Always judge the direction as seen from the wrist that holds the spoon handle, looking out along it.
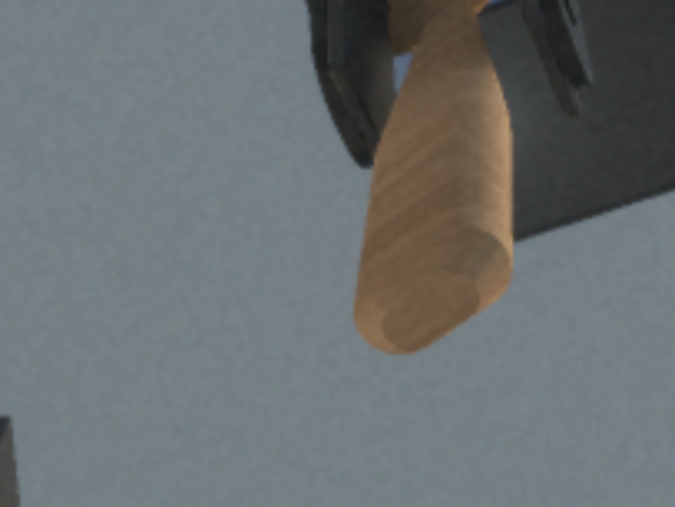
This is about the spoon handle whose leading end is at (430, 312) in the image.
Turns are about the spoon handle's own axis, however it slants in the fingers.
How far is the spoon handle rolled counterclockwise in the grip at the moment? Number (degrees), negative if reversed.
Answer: -16
